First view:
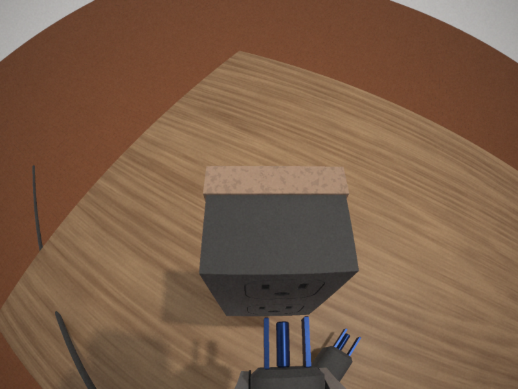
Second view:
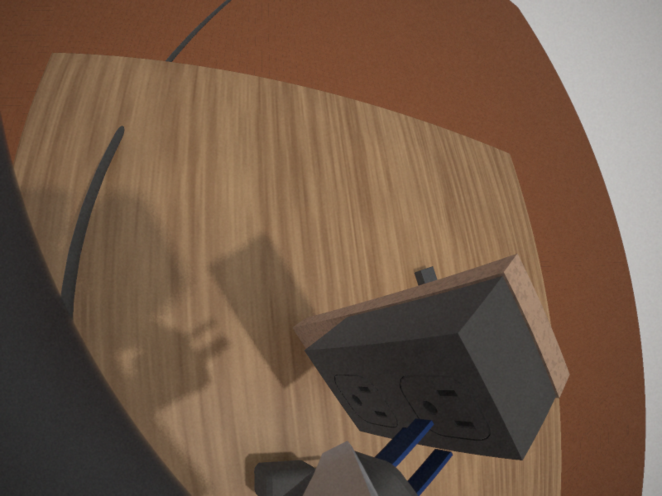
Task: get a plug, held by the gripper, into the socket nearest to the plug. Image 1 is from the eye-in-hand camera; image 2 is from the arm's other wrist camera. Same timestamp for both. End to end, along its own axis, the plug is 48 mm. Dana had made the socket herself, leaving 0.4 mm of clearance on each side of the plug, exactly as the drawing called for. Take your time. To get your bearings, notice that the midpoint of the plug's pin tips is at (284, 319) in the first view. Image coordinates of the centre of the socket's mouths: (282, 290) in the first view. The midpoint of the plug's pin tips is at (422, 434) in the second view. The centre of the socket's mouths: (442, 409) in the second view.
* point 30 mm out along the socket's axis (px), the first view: (285, 374)
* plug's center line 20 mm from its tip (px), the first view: (285, 376)
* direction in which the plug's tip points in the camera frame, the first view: [0.00, -0.84, 0.55]
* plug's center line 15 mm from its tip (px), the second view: (388, 471)
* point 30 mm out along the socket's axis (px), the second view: (377, 482)
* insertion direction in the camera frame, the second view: [0.71, -0.44, 0.55]
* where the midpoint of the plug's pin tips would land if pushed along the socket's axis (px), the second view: (443, 409)
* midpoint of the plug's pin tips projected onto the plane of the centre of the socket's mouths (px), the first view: (283, 290)
